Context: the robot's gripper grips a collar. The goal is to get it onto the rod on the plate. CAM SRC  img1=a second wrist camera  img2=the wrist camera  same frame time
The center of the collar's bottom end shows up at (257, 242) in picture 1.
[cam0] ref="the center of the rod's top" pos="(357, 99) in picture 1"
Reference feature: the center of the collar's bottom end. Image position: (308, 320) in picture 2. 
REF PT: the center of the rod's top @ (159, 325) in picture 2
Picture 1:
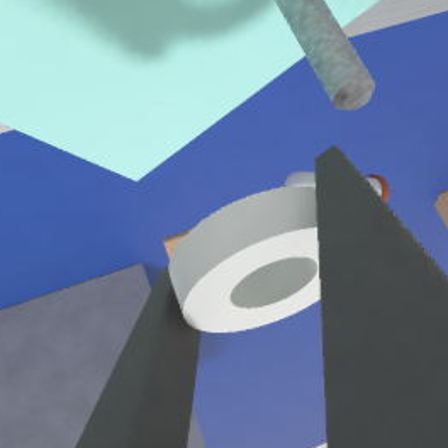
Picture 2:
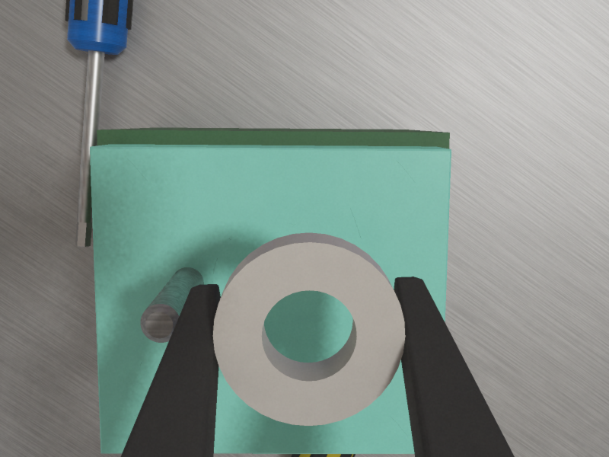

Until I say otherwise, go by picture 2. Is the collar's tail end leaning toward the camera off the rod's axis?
No

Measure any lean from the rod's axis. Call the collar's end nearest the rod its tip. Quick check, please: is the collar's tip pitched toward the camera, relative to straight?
Yes

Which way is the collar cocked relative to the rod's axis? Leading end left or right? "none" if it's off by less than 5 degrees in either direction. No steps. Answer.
none

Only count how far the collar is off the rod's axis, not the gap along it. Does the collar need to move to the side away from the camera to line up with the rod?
Yes

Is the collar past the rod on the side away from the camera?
No
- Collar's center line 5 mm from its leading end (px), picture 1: (266, 264)
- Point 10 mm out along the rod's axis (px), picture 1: (382, 141)
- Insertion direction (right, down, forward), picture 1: [-0.39, -0.78, 0.49]
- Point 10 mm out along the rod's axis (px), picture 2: (149, 339)
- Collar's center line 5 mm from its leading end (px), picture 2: (308, 328)
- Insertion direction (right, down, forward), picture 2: [-0.01, -0.15, 0.99]
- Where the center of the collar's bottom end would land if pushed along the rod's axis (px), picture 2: (307, 306)
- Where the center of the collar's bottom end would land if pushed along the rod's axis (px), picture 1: (237, 198)
